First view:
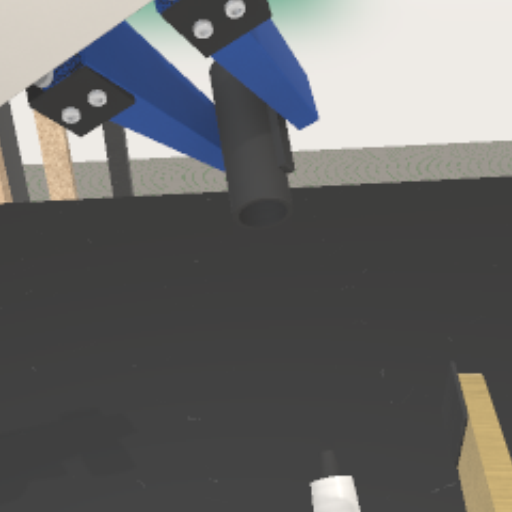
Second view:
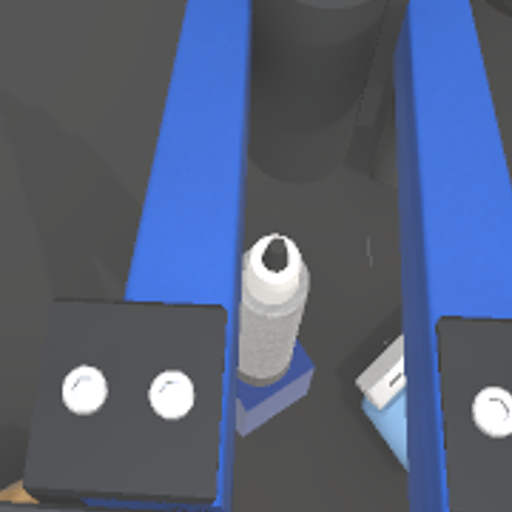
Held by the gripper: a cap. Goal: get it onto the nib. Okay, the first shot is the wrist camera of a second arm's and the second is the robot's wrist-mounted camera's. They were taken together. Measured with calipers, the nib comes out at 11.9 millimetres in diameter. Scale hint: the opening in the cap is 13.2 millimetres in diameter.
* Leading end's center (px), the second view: (295, 135)

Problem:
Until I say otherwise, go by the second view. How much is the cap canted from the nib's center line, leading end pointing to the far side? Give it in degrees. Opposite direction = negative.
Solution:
0
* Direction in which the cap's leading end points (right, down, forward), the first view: [0.17, 0.96, -0.23]
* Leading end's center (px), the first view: (263, 214)
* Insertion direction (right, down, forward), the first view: [0.17, 0.96, -0.23]
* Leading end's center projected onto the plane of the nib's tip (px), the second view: (268, 289)
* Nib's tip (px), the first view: (326, 452)
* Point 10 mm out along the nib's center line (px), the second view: (281, 225)
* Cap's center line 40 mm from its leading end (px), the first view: (241, 86)

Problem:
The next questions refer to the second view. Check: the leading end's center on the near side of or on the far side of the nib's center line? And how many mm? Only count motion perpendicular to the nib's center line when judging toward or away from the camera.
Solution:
Near side, 9.6 mm
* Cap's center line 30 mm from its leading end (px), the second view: (314, 24)
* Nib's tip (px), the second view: (277, 245)
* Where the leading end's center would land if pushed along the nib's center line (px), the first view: (303, 449)
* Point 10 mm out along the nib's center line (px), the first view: (319, 414)
